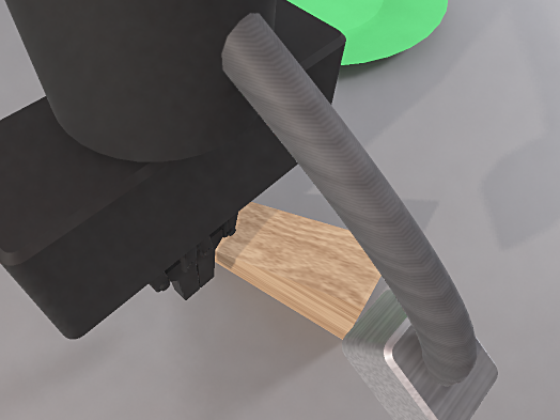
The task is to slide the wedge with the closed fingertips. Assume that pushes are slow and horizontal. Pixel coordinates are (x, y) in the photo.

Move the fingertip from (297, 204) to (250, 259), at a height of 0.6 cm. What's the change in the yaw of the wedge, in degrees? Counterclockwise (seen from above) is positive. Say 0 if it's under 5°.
41
